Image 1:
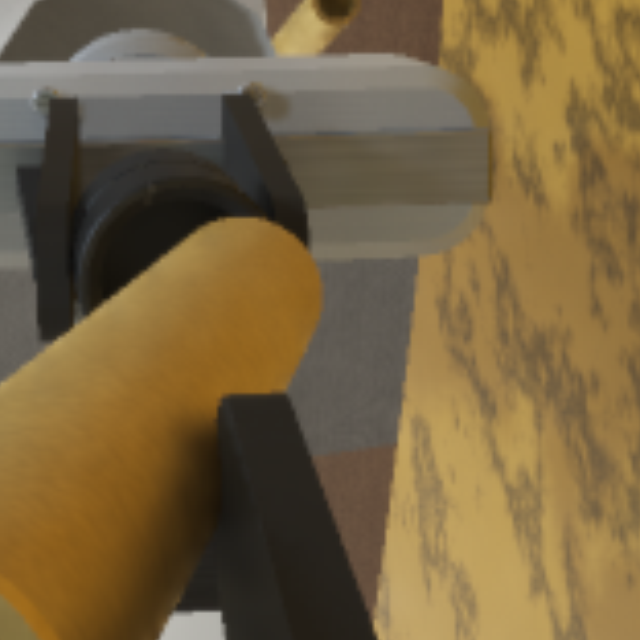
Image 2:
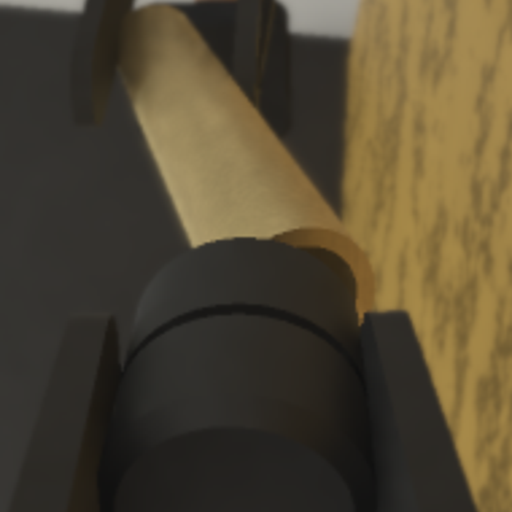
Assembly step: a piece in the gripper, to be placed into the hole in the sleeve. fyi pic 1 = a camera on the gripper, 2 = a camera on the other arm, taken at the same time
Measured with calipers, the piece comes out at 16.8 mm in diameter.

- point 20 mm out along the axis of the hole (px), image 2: [254, 245]
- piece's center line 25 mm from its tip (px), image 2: [249, 209]
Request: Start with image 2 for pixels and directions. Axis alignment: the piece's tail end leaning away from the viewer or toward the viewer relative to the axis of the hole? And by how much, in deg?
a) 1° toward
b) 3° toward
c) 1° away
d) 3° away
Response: d
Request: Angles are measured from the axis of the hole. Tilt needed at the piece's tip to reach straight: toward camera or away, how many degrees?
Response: Away, 3°
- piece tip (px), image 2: [301, 298]
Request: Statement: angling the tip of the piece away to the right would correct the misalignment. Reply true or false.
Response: false
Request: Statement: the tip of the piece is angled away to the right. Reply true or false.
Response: true
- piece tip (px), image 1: [242, 296]
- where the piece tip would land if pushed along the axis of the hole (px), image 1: [234, 284]
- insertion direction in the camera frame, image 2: [-0.02, 0.28, -0.96]
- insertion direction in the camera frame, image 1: [-0.02, -0.02, 1.00]
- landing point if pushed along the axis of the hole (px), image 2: [301, 331]
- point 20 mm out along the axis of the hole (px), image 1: [203, 321]
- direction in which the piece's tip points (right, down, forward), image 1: [0.24, 0.01, 0.97]
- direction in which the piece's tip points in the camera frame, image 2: [0.24, 0.24, -0.94]
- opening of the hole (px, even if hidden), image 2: [247, 335]
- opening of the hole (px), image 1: [183, 281]
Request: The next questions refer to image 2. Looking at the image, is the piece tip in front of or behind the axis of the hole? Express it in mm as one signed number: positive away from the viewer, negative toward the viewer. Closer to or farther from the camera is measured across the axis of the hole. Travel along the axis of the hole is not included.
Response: -0.6
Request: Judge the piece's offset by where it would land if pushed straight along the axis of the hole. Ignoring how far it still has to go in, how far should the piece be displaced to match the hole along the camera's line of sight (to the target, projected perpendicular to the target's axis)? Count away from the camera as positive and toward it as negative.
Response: +0.6 mm
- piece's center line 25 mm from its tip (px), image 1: [205, 342]
